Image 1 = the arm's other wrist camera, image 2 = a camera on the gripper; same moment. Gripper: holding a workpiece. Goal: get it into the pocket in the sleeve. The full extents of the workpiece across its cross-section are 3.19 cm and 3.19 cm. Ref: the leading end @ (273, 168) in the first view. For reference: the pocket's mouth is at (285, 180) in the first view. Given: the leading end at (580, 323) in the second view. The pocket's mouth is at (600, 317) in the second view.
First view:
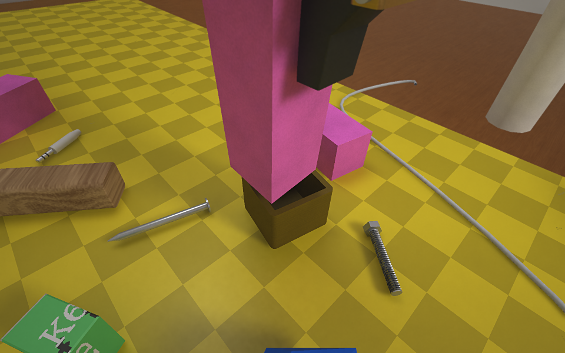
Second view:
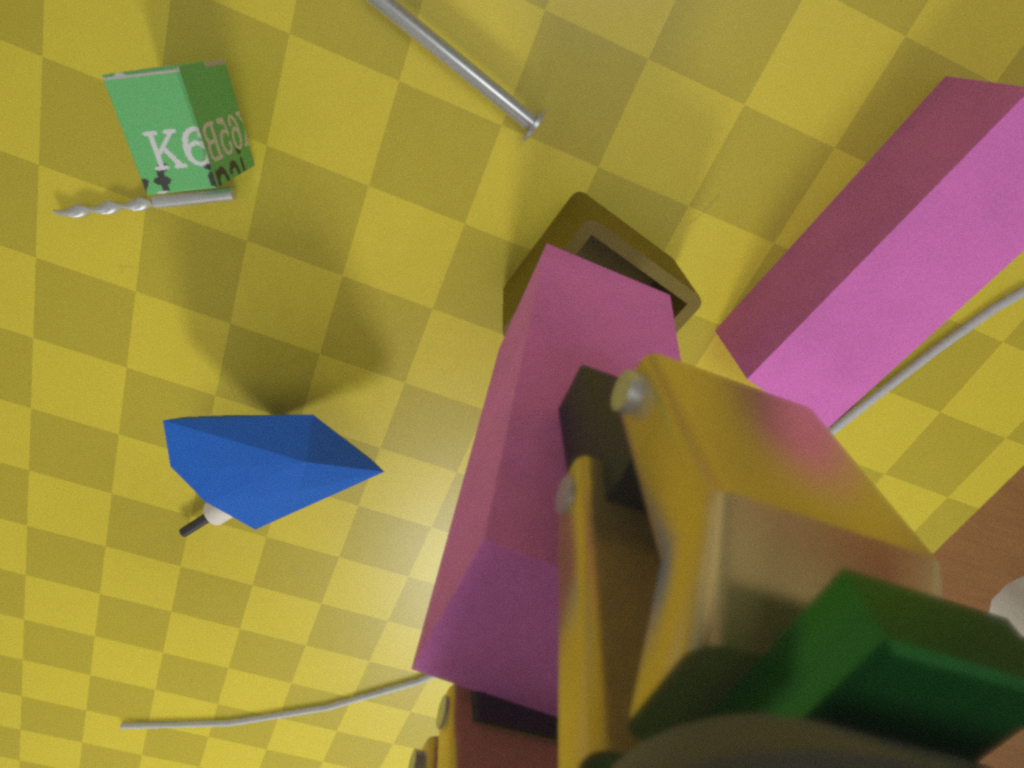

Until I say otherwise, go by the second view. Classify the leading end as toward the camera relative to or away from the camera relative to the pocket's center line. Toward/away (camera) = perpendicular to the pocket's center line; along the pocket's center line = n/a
Toward

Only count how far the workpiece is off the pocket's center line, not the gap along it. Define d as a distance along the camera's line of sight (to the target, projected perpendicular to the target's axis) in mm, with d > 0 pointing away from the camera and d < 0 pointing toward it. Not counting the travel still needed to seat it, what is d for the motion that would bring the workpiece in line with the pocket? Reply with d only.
7

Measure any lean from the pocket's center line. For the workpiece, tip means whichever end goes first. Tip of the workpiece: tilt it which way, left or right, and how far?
9° to the left

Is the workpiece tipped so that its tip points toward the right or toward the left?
Its tip points toward the right.

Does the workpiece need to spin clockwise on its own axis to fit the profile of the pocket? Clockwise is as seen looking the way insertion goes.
Yes

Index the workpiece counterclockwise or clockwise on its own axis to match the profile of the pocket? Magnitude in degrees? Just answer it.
Clockwise, 14°

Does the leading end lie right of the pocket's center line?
No

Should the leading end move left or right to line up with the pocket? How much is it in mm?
Right, 5 mm

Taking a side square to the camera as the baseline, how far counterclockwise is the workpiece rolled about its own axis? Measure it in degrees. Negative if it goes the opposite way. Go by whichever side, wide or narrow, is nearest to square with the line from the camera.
-21

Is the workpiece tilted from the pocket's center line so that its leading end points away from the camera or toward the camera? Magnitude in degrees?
Toward, 2°

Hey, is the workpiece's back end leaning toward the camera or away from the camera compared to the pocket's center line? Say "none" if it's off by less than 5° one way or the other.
none

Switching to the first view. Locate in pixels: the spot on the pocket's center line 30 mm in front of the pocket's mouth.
(287, 136)

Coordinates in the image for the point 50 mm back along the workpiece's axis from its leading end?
(274, 85)

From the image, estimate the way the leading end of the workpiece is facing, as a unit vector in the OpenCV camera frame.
[-0.04, 0.62, 0.78]

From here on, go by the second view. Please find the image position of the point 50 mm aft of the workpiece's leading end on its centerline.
(569, 455)

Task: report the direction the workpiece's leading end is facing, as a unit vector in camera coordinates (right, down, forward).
[0.14, -0.57, 0.81]

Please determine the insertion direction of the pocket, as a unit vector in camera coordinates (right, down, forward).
[0.00, -0.50, 0.86]

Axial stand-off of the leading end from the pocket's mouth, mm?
13 mm

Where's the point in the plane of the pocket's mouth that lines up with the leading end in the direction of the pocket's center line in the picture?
(575, 302)

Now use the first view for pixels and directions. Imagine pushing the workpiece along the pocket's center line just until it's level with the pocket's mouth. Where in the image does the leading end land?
(273, 185)

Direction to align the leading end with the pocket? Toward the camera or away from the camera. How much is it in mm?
Away, 5 mm
